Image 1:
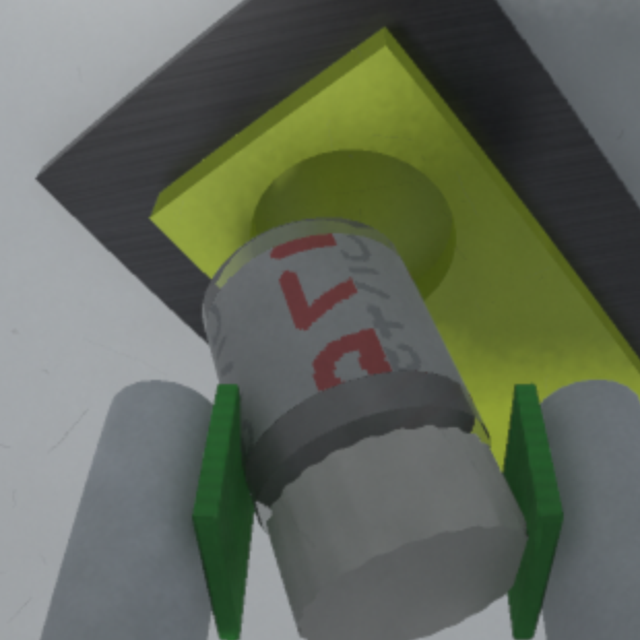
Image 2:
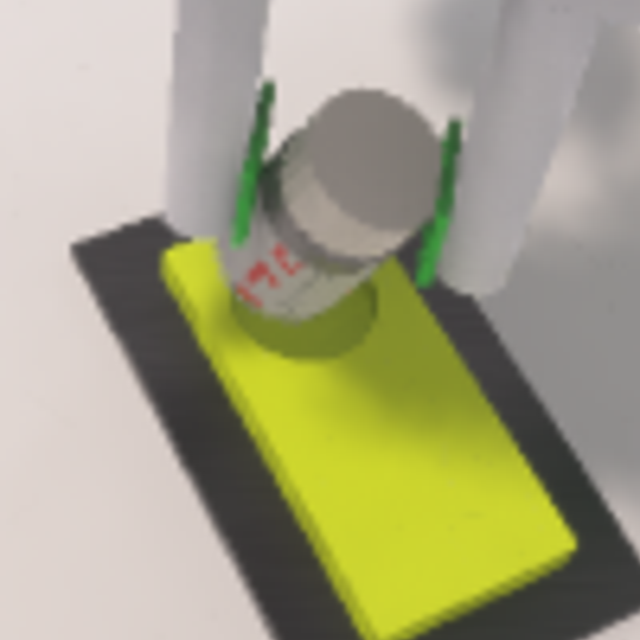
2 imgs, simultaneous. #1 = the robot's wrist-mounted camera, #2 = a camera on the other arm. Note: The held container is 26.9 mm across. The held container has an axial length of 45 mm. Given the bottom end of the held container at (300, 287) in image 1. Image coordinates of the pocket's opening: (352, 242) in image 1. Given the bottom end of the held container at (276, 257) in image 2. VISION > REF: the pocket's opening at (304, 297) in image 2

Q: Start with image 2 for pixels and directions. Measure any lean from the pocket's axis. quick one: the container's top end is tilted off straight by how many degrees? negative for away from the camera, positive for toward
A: +10°
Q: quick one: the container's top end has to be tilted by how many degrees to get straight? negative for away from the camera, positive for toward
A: -10°
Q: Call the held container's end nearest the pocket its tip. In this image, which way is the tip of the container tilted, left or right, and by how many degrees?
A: Left, 18 degrees
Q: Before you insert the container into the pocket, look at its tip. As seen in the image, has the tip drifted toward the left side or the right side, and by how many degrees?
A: The left side, 18 degrees
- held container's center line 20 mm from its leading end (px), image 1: (345, 405)
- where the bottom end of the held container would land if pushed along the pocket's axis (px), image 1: (305, 242)
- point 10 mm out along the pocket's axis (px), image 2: (310, 267)
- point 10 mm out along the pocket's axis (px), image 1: (351, 283)
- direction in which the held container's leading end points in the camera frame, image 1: [-0.31, -0.63, 0.71]
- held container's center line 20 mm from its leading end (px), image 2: (318, 217)
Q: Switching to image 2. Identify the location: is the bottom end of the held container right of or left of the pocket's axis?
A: left
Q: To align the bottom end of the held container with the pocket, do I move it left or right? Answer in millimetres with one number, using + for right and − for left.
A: 6.7
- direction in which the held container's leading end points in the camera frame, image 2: [-0.21, 0.35, 0.91]
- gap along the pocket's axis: 11.0 mm
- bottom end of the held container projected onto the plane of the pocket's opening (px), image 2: (270, 290)
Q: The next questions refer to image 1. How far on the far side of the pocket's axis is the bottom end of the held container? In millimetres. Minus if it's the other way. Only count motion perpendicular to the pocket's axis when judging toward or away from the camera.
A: 0.6
